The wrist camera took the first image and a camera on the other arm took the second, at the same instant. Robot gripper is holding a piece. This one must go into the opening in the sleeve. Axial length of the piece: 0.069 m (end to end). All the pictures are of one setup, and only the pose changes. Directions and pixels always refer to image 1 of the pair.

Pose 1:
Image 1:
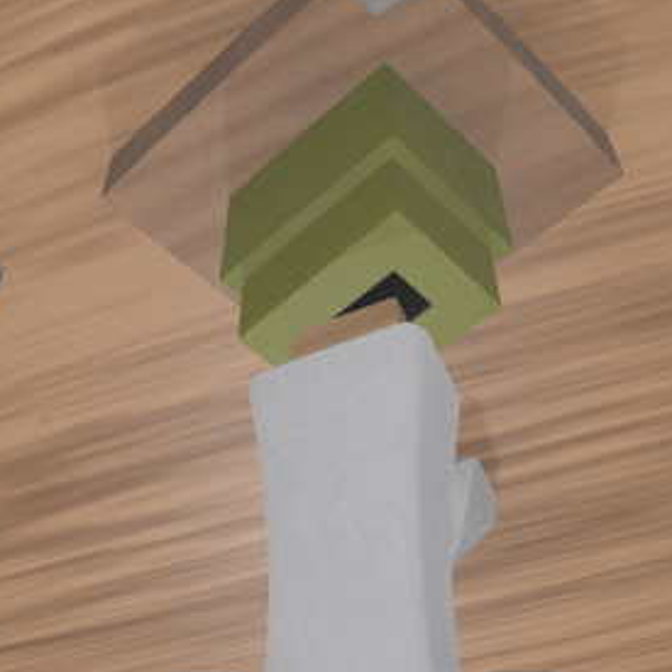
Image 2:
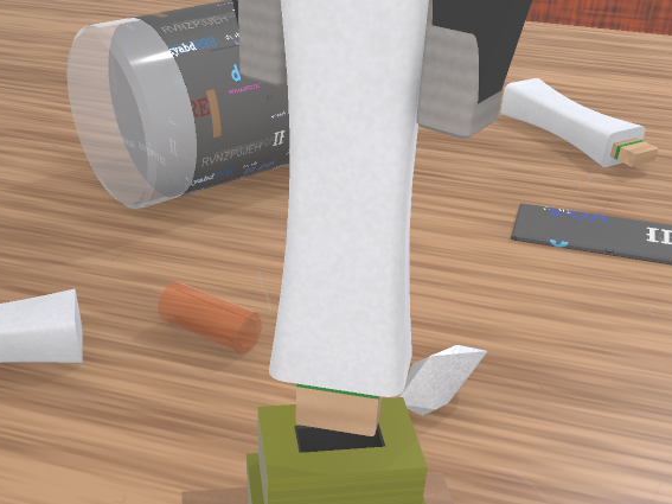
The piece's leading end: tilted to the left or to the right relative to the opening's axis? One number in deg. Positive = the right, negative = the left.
0.0

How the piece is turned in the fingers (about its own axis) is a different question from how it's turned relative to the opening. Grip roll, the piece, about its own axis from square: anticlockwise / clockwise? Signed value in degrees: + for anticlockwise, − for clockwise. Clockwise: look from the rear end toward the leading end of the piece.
24.3

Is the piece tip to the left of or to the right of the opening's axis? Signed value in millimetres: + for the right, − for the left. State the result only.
-2

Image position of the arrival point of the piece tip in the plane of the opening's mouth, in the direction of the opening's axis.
(352, 296)

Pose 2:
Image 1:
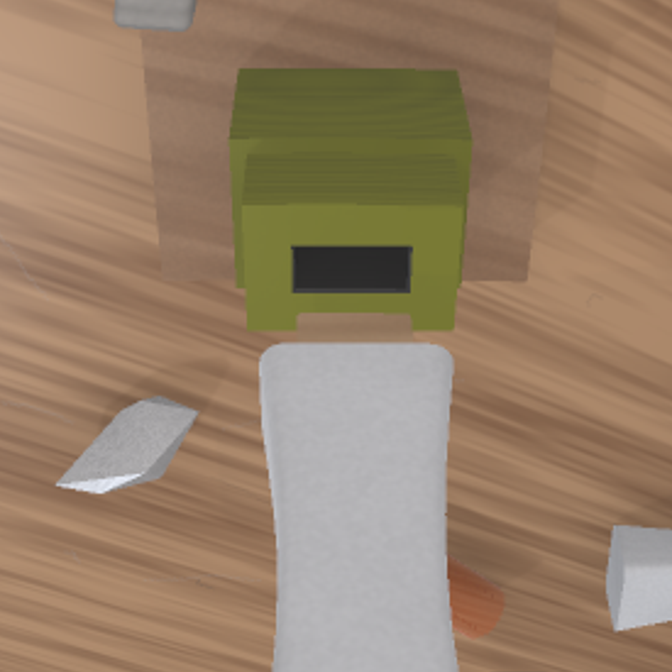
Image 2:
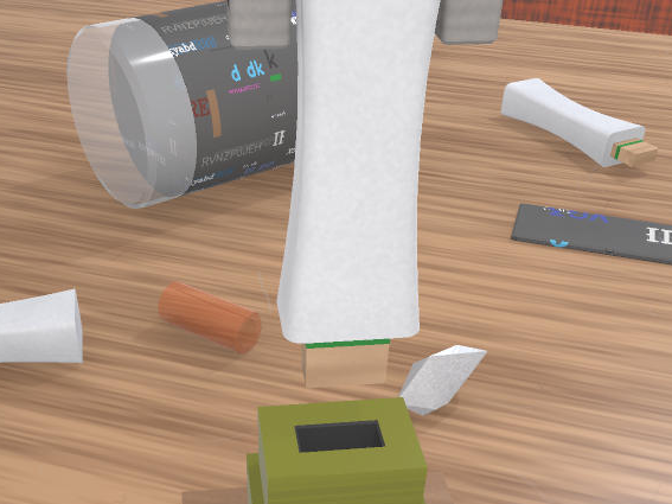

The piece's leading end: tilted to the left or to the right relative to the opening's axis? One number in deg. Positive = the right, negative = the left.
0.0

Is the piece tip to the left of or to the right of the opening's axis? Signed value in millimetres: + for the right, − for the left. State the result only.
0

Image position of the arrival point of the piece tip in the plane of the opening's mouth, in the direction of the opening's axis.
(351, 269)

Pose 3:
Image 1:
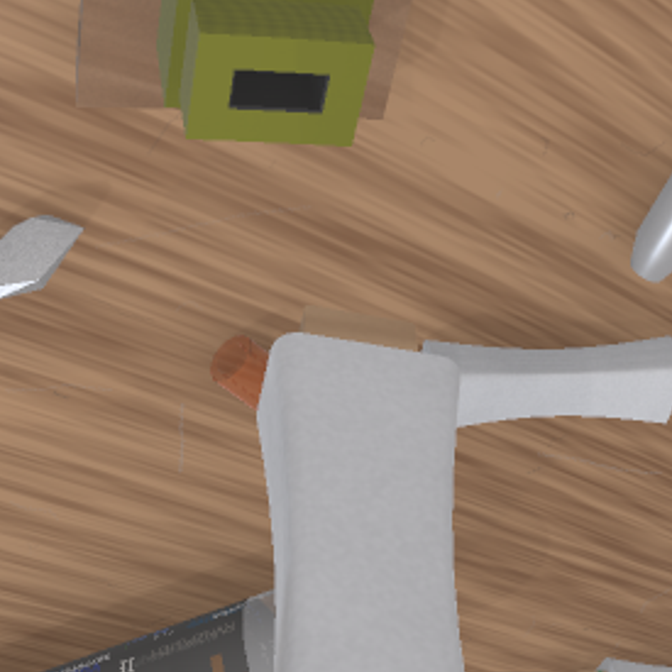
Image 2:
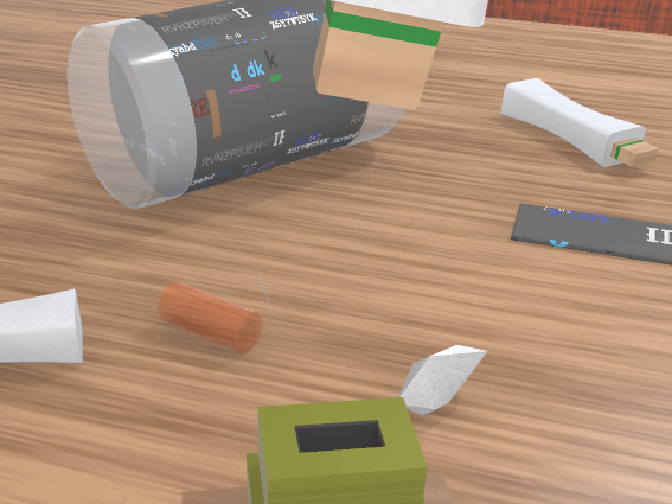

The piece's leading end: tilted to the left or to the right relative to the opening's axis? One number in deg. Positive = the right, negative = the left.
8.0

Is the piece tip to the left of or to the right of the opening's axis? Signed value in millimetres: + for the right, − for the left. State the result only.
1

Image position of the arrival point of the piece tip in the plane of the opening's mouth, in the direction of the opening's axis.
(283, 74)

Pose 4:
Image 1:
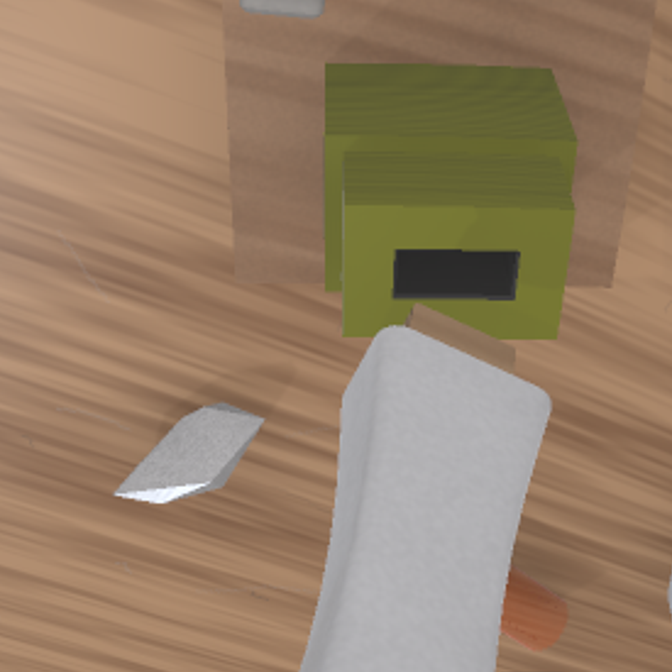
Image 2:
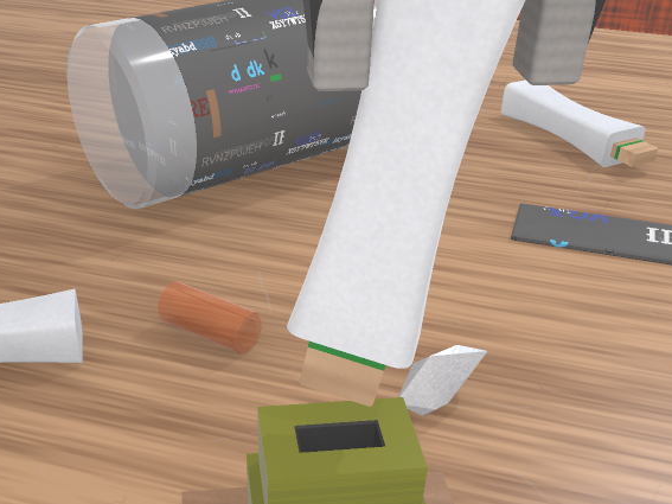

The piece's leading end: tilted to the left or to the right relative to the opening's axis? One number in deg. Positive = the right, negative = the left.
10.2

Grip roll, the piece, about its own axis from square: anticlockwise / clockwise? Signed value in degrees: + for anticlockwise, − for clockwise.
-21.8

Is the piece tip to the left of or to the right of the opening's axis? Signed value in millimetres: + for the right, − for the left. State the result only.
-1

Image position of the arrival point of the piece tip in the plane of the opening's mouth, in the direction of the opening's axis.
(451, 304)
